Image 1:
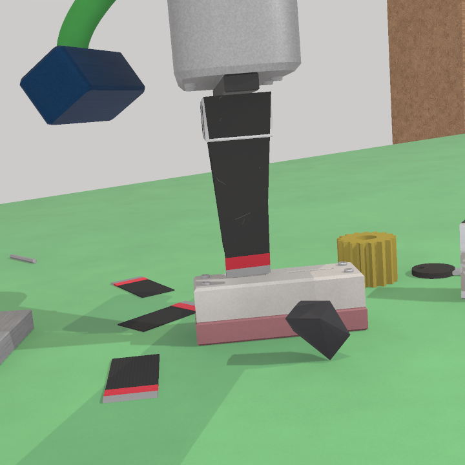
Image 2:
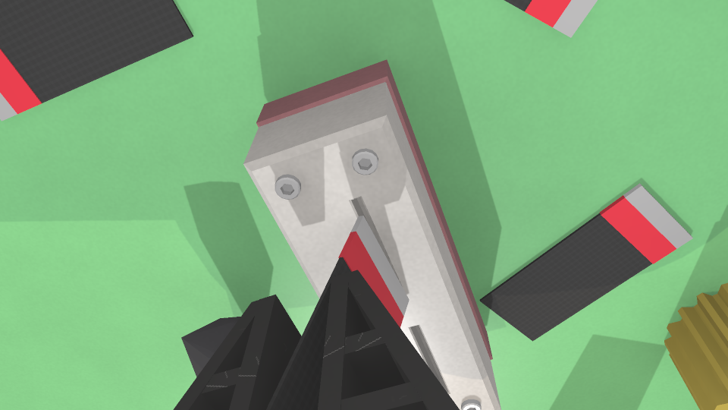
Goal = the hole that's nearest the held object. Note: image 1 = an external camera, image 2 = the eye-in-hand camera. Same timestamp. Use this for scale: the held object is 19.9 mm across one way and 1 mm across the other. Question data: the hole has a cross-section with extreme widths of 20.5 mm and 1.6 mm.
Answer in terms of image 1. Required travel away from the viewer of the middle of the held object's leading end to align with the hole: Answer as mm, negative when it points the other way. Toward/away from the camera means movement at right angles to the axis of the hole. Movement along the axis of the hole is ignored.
-0.5
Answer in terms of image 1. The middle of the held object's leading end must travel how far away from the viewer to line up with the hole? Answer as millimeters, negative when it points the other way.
-0.5
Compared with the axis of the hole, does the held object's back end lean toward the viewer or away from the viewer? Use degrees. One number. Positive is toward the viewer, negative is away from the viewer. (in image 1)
17
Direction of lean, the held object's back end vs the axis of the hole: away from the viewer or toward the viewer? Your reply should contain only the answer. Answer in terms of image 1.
toward
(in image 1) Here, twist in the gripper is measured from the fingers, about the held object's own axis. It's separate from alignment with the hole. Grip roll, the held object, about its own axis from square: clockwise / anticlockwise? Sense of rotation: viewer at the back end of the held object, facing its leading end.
anticlockwise
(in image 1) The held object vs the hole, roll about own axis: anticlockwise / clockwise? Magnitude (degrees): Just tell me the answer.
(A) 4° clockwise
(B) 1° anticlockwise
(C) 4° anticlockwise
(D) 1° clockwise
C
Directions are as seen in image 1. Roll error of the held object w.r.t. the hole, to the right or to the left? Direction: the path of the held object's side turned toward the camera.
right
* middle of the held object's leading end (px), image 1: (248, 274)
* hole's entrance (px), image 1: (242, 276)
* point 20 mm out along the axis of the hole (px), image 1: (238, 232)
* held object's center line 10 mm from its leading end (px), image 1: (247, 255)
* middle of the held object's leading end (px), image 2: (384, 260)
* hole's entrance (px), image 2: (377, 247)
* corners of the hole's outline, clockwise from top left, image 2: (350, 201), (360, 198), (401, 288), (392, 290)
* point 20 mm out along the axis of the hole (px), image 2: (377, 333)
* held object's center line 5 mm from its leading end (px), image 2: (376, 280)
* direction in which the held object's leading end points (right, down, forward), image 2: [0.30, -0.61, 0.73]
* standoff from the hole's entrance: 0.4 mm
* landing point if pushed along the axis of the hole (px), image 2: (384, 258)
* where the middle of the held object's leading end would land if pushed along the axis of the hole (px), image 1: (248, 275)
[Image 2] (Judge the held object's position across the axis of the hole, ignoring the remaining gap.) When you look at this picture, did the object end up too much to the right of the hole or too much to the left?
right
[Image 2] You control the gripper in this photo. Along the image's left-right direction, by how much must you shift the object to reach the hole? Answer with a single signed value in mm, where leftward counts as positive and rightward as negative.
+1.3 mm
